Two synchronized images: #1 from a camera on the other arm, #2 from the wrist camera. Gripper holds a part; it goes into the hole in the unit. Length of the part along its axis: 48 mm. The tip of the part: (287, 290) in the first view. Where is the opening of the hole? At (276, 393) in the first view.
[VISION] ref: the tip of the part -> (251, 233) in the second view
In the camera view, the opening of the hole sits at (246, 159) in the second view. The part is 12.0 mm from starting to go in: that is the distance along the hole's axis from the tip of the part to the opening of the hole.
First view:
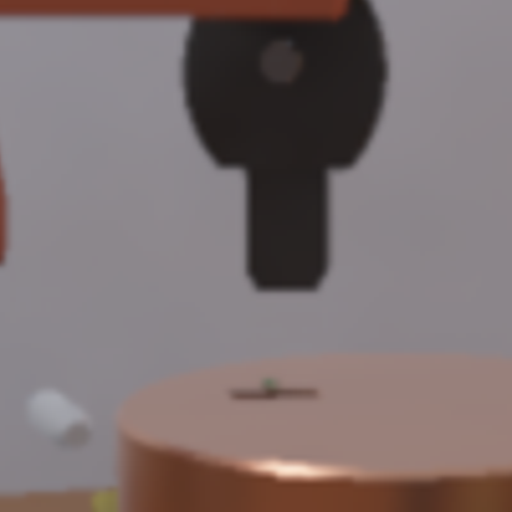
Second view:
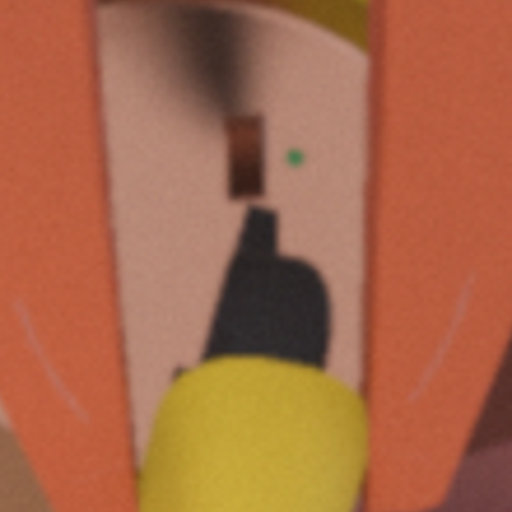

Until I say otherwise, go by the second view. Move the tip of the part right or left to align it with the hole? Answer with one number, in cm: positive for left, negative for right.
0.0
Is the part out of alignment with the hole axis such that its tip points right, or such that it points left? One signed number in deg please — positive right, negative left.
+3
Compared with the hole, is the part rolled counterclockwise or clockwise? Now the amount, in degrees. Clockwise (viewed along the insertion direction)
Clockwise, 15°
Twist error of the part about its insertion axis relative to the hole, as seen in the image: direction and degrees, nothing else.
clockwise 15°
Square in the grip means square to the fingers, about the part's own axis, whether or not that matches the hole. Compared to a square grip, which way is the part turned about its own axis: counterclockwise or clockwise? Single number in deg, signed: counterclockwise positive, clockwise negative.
-15
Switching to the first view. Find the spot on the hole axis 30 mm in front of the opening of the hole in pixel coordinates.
(275, 131)
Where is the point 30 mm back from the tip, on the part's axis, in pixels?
(285, 26)
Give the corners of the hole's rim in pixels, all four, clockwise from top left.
(230, 392), (316, 388), (322, 395), (234, 399)
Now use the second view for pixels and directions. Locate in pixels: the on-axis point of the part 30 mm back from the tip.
(251, 430)
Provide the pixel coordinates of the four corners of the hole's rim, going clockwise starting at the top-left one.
(226, 118), (264, 116), (266, 198), (229, 200)
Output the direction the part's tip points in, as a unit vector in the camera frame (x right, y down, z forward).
[-0.05, -0.67, 0.74]
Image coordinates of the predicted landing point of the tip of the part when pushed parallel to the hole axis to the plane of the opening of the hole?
(244, 170)
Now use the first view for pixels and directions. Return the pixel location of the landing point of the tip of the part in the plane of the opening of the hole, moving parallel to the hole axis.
(288, 394)
